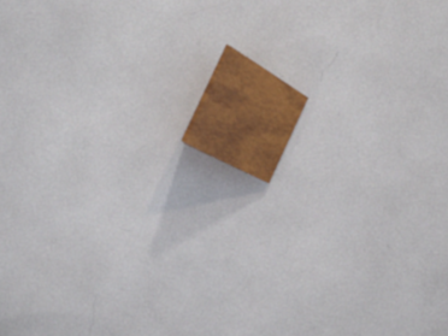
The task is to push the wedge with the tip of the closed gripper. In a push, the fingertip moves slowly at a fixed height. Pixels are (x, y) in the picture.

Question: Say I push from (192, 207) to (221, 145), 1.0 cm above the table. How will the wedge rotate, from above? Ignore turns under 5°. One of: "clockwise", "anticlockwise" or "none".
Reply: none
